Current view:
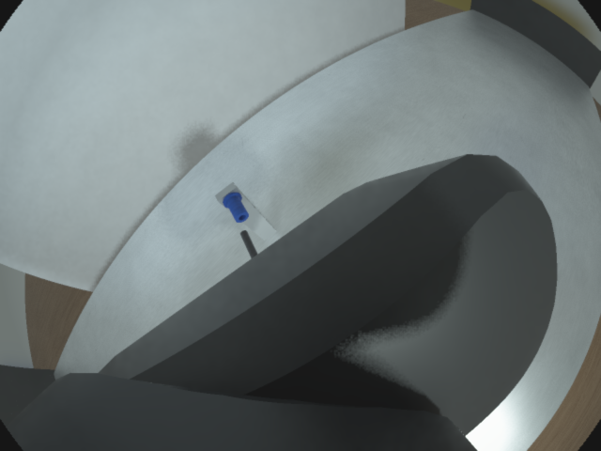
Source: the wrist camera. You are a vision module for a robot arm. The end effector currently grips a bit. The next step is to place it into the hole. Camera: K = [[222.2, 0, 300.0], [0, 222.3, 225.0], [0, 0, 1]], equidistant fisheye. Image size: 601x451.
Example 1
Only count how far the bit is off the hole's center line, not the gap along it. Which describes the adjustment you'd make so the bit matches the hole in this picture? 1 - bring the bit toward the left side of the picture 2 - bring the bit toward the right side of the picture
2
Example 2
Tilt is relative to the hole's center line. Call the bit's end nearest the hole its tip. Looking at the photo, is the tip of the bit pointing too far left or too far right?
It's pointing too far right.
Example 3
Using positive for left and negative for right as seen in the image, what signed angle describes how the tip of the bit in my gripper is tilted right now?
-4°
